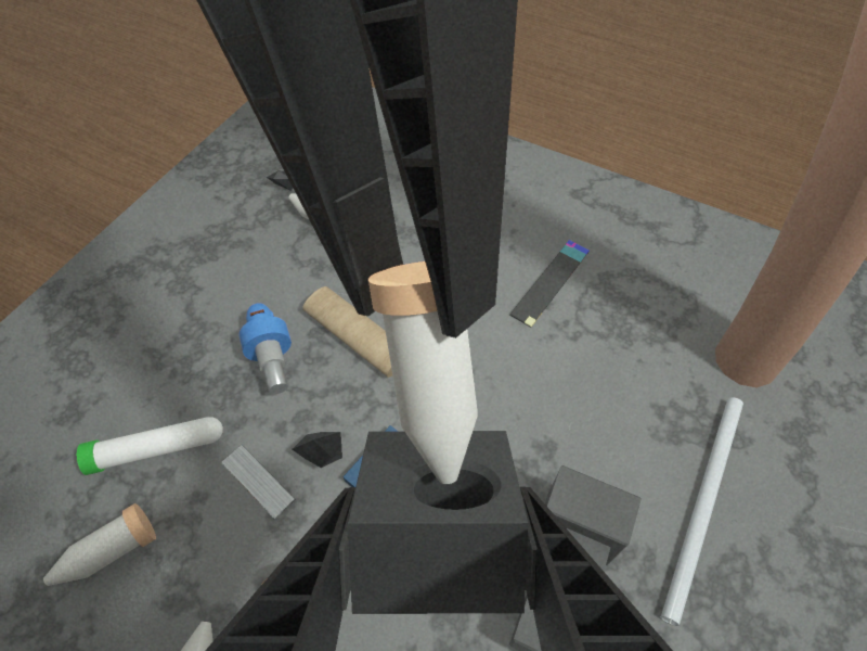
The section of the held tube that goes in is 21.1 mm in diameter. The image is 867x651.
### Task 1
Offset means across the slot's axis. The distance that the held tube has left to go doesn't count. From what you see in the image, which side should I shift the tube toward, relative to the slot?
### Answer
The right

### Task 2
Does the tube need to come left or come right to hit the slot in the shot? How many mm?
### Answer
Right, 1.7 mm

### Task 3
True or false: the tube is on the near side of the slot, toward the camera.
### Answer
False

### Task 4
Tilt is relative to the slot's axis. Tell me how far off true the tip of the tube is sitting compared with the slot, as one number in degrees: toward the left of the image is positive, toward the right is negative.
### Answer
-7.3°

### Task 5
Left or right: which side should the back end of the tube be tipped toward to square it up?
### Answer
Right
